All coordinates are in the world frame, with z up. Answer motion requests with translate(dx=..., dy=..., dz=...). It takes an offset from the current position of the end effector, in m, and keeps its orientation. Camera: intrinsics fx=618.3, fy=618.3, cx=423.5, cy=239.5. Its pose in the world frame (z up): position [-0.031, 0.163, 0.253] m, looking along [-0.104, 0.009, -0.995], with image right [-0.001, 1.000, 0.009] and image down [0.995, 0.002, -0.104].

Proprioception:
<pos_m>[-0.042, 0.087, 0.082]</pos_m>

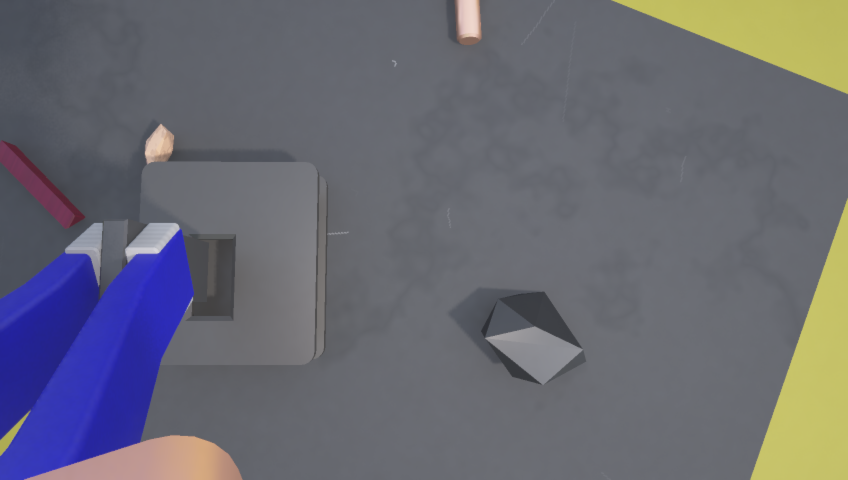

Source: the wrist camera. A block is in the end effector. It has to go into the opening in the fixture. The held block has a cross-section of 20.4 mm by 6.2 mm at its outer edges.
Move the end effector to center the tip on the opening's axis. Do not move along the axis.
translate(dx=0.001, dy=0.000, dz=0.000)
